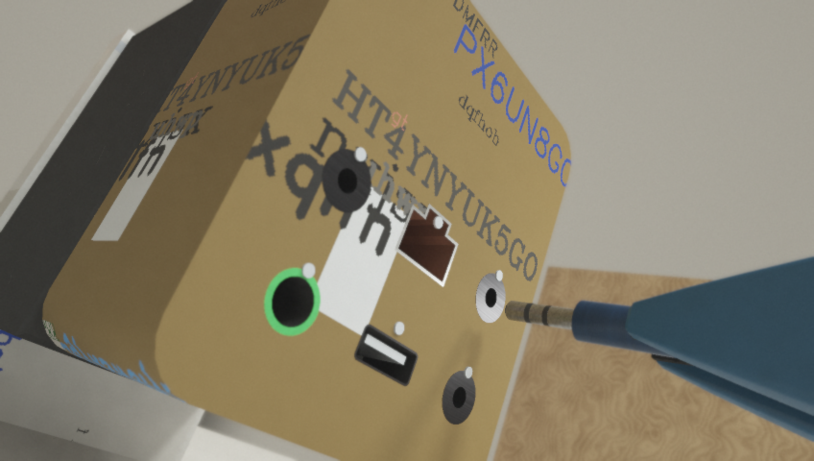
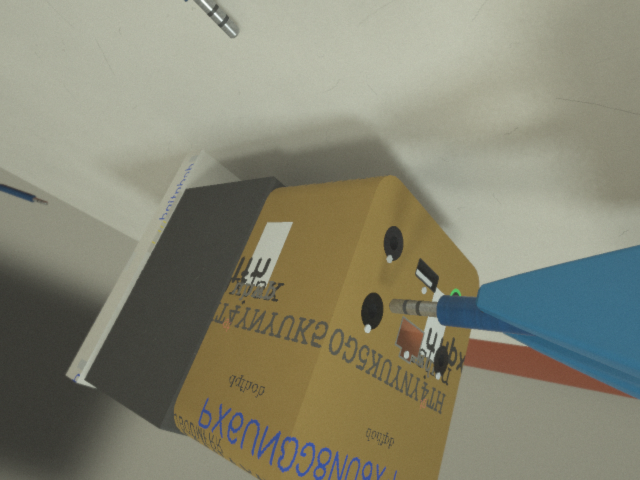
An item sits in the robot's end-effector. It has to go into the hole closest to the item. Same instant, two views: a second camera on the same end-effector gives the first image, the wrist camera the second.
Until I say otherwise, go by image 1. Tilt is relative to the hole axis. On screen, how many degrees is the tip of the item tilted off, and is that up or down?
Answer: 2.2°, up
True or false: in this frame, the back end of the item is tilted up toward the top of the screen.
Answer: False
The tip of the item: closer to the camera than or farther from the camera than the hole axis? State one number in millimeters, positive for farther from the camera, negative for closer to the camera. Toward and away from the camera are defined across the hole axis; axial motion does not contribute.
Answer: -1.1
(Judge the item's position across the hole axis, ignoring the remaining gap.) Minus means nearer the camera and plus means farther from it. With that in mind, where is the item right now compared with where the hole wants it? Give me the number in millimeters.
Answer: -1.1 mm
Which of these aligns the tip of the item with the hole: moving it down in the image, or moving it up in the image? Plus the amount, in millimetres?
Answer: Up, 1.9 mm
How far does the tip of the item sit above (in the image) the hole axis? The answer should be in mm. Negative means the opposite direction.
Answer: -1.9
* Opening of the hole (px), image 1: (490, 297)
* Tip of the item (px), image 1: (508, 309)
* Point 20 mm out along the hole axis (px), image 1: (590, 306)
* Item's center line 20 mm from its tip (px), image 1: (616, 325)
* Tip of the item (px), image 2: (392, 305)
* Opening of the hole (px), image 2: (372, 310)
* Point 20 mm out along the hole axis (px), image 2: (446, 321)
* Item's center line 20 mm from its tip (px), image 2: (470, 312)
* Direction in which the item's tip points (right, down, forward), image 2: [-0.70, 0.05, 0.71]
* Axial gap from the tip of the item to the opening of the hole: 4.9 mm
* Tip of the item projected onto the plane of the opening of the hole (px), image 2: (375, 303)
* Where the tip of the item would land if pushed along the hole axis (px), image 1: (486, 307)
